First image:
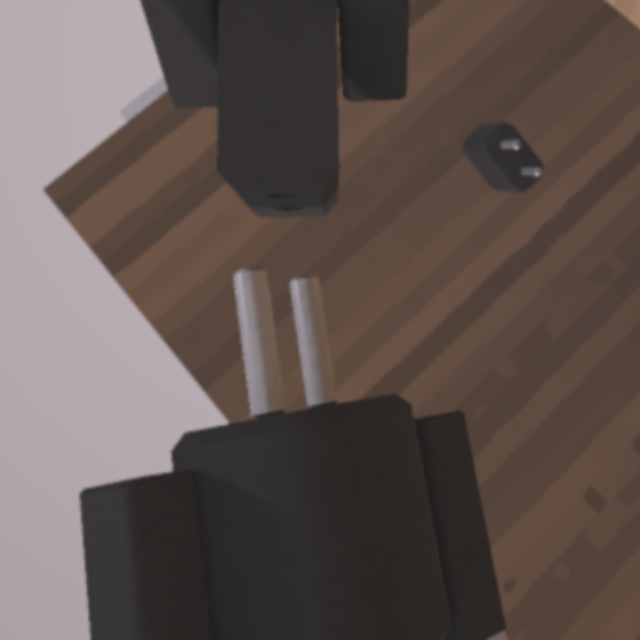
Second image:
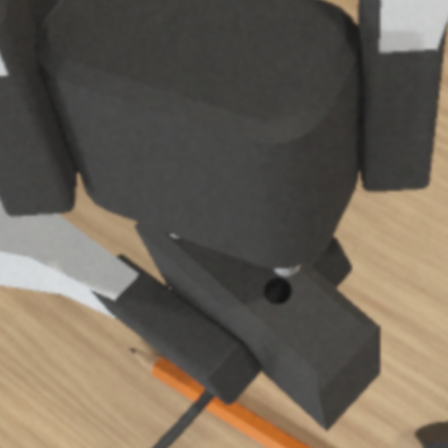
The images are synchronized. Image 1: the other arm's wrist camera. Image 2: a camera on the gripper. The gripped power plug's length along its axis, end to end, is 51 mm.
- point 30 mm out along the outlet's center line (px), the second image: (212, 181)
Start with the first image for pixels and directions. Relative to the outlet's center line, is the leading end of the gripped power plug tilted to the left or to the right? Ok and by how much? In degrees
left, 8 degrees
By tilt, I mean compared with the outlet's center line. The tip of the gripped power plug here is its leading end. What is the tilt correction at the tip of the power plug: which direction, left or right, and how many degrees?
Right, 8°
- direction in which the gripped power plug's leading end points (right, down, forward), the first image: [-0.18, -0.93, 0.32]
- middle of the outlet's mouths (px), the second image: (237, 255)
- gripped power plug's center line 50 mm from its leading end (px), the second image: (197, 35)
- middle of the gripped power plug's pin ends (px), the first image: (278, 273)
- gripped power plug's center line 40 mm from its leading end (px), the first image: (323, 582)
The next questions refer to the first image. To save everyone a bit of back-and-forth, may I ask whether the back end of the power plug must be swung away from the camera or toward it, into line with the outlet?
Away
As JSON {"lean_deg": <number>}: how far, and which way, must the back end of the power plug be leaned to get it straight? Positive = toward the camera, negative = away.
{"lean_deg": -6}
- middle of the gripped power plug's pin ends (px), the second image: (232, 246)
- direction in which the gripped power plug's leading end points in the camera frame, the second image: [0.00, 0.56, 0.83]
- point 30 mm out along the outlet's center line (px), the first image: (287, 425)
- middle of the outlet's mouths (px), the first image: (286, 202)
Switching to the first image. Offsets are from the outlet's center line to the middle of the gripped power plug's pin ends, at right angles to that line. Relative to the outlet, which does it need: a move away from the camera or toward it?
toward
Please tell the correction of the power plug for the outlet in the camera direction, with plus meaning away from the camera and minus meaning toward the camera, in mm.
-2 mm
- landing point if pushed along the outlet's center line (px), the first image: (278, 204)
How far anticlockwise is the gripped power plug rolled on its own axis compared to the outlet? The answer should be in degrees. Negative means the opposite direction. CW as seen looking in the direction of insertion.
+21
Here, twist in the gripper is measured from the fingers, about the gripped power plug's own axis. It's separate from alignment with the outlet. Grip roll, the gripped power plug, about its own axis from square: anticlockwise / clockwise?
clockwise
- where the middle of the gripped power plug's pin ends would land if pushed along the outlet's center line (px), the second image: (240, 267)
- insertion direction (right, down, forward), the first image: [-0.03, -0.97, 0.24]
